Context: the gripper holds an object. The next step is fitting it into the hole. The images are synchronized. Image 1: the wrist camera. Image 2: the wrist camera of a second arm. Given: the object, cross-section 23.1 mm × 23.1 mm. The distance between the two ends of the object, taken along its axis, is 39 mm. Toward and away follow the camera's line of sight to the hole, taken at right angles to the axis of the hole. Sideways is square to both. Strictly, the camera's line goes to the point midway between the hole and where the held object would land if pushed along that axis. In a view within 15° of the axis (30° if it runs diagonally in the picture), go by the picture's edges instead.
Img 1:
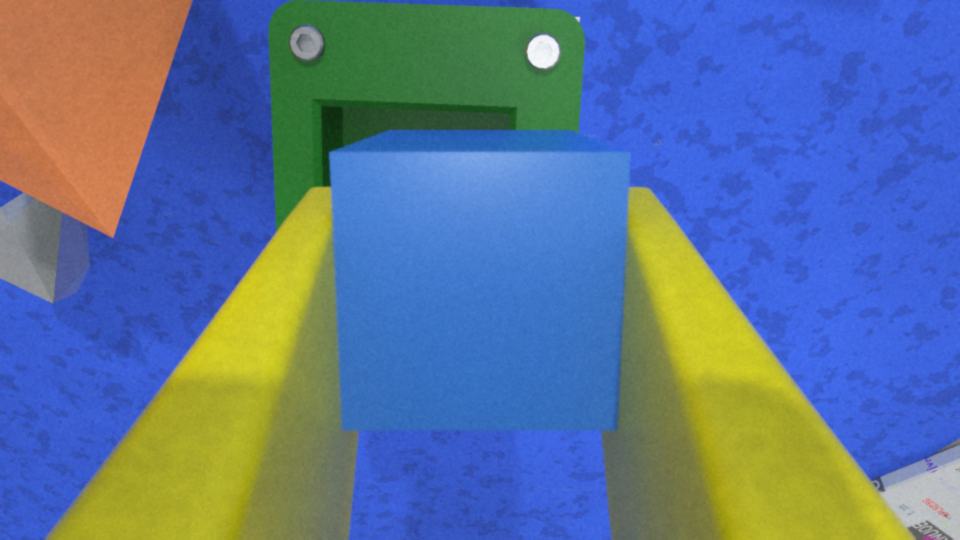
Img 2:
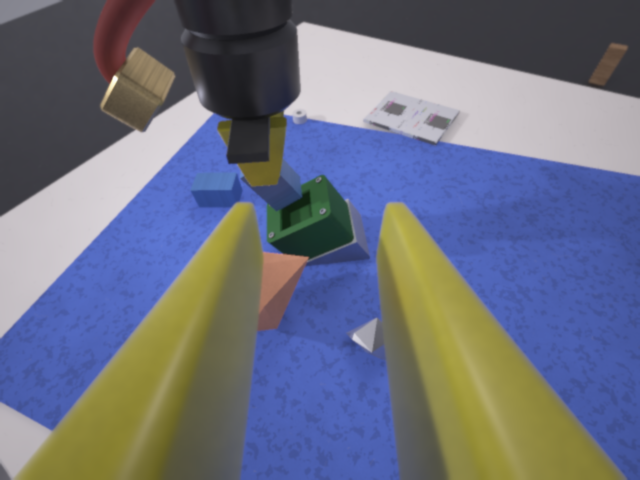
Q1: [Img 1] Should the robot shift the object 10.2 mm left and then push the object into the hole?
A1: No. Swing the object's back end 4° left and 2° toward the bottom of the picture, pivoting on its leading end. Twist it 2° clockwise, as seen from its back end. Then make that move, and slide it straight in.
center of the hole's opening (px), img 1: (412, 204)
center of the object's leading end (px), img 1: (479, 219)
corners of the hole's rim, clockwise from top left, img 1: (319, 106), (509, 114), (500, 297), (323, 288)
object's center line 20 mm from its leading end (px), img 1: (479, 250)
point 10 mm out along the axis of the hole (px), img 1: (400, 218)
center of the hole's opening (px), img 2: (295, 209)
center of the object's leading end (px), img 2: (288, 193)
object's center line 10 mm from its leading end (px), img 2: (280, 185)
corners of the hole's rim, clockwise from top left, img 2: (280, 204), (308, 190), (311, 216), (281, 230)
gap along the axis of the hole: 8.2 mm
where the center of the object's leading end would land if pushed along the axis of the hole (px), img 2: (294, 200)
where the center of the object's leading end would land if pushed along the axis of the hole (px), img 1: (483, 208)
